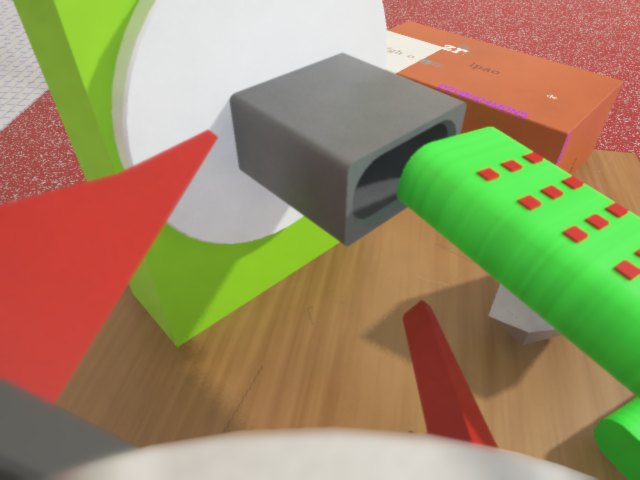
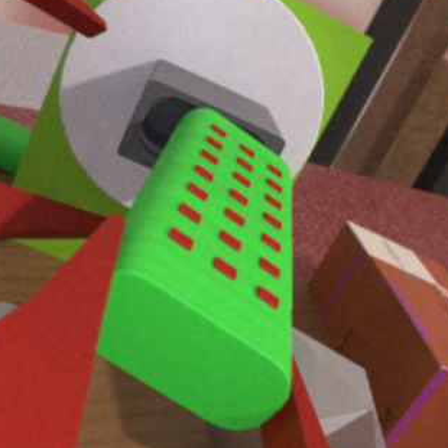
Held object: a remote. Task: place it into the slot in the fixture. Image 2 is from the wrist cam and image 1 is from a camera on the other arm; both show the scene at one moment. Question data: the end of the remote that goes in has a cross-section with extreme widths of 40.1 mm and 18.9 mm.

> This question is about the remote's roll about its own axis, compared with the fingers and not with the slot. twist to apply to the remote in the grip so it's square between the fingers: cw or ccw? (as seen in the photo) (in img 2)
cw

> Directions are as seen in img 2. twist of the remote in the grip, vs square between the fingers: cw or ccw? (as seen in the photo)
ccw
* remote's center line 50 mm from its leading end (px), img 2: (216, 221)
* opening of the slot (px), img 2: (201, 146)
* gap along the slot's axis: 6.6 mm
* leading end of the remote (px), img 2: (232, 157)
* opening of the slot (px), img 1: (407, 173)

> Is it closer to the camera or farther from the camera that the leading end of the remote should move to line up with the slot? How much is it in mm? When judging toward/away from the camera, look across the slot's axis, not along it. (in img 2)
closer, 3.0 mm
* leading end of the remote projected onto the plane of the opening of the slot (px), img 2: (231, 152)

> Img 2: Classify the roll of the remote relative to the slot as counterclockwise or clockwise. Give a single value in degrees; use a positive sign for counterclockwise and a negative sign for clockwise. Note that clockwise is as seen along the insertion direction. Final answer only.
-9.3

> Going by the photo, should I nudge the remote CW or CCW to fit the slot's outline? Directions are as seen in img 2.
Nudge it 9.3° CCW.
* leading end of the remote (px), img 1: (448, 163)

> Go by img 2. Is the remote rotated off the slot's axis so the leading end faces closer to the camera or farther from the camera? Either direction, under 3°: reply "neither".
neither
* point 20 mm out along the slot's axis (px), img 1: (466, 205)
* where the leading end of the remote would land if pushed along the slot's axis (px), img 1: (429, 153)

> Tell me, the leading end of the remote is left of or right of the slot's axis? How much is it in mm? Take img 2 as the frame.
right, 9.4 mm
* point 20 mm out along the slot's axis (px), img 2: (201, 164)
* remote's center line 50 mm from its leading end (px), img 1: (608, 277)

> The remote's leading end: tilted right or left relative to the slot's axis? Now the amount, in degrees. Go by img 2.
right, 7.6°

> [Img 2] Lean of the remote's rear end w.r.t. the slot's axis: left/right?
left
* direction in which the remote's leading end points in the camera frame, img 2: [0.13, -0.52, 0.84]

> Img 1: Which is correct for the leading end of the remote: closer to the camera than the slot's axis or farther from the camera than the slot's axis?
farther
